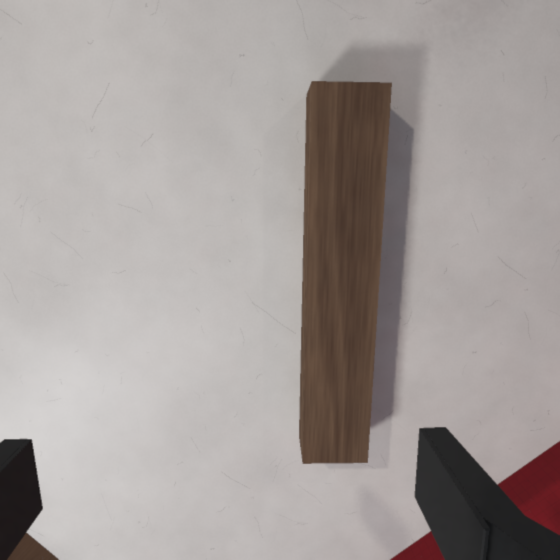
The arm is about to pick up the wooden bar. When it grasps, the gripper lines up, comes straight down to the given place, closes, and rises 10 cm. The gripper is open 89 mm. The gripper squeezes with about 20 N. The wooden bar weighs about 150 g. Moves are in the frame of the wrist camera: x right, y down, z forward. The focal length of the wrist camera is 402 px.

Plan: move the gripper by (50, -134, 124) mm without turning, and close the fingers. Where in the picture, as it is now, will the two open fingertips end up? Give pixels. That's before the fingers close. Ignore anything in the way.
(268, 116) and (430, 115)

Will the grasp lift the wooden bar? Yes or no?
Yes
